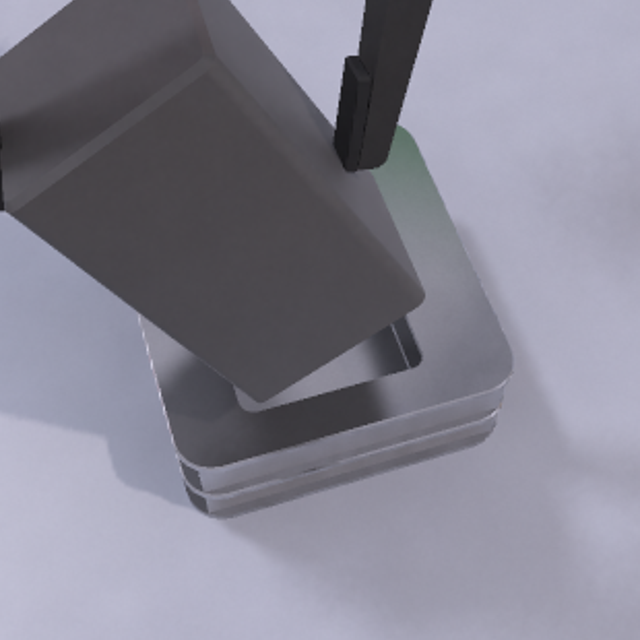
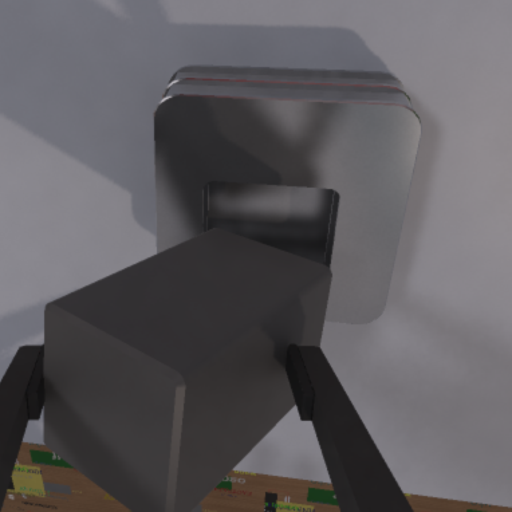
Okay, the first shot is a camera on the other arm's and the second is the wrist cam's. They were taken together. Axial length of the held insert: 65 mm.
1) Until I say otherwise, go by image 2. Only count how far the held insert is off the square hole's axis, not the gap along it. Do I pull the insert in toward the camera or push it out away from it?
Pull it in toward the camera, 8 mm.
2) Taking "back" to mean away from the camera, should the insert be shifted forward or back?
forward
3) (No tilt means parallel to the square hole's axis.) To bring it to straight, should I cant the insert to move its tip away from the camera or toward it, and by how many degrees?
Tip toward the camera, 14°
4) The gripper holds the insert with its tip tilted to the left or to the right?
The tip is tilted to the right.
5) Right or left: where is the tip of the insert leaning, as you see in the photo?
right
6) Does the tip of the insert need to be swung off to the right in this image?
No.
